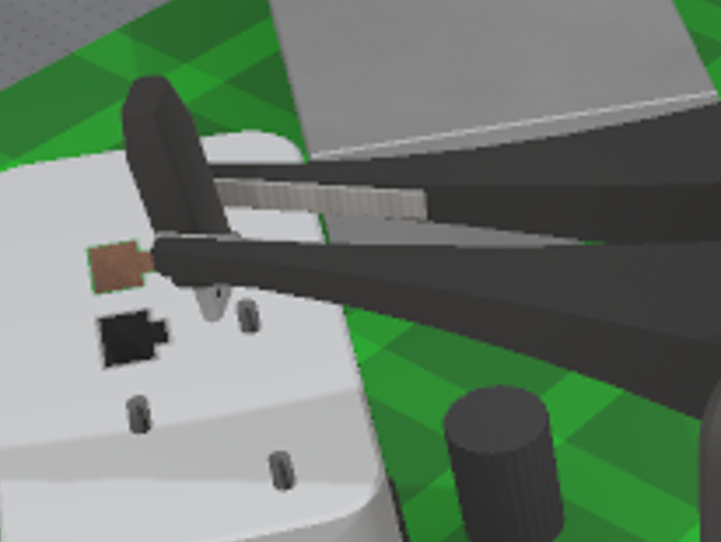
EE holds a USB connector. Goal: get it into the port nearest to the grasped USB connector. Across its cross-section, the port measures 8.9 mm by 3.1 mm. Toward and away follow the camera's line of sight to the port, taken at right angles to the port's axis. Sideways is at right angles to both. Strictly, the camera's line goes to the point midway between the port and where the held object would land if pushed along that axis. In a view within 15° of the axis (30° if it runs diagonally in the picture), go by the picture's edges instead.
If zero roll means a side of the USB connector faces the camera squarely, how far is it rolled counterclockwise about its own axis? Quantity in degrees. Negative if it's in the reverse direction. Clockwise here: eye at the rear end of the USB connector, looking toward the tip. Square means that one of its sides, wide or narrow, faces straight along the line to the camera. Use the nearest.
-24
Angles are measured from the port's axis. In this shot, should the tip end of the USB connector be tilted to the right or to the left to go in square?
It should be tilted to the left.
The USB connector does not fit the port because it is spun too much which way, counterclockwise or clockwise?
clockwise
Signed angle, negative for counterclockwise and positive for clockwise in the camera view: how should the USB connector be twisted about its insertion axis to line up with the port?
-19°
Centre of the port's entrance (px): [282, 470]
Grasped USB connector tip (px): [219, 303]
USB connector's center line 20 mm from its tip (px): [174, 180]
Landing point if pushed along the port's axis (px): [269, 472]
